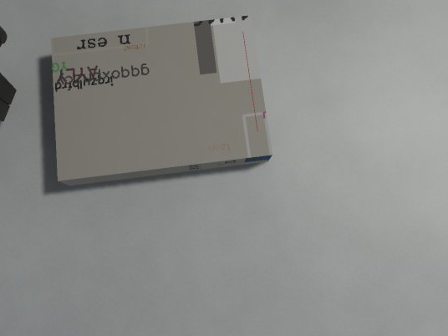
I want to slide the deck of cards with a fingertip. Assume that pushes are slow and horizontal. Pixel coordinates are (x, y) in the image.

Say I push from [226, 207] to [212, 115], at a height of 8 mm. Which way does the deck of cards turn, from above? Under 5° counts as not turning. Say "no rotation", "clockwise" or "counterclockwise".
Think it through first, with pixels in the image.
In the image, it goes mostly up.
The center of mass is at [160, 100].
The push's line passes right of the center of mass.
Pushing up, right of the center of mass, turns it counterclockwise.
Answer: counterclockwise
